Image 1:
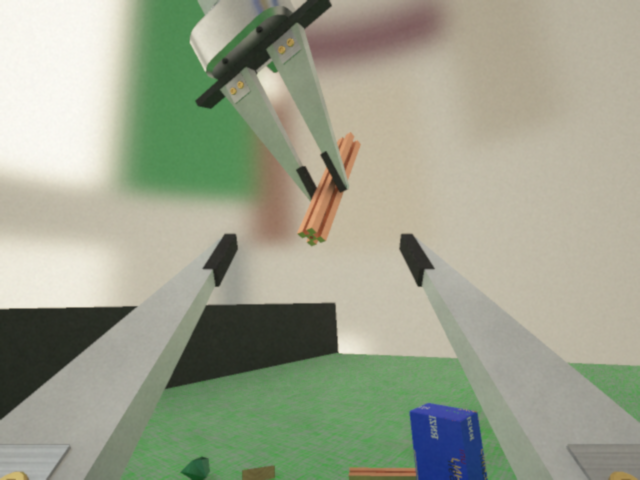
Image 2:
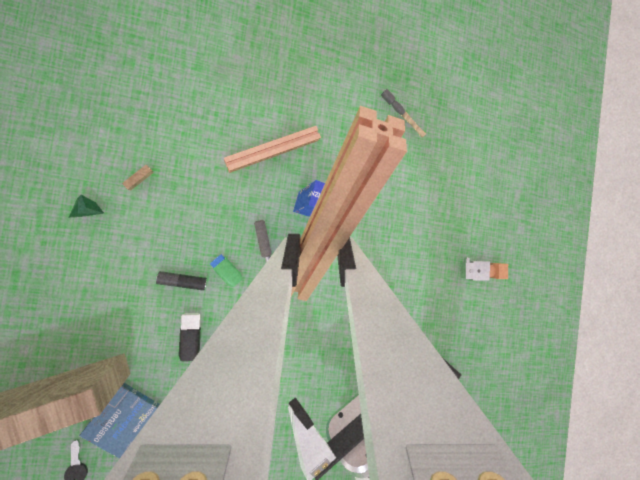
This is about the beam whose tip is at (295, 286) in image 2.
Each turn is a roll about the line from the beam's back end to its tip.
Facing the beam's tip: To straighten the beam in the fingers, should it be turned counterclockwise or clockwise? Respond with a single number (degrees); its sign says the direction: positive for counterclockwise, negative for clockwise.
-6
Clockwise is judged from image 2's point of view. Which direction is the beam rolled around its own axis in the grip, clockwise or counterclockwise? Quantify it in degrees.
clockwise, 6°
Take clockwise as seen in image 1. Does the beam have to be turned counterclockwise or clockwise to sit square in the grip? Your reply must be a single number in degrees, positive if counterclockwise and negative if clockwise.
-6
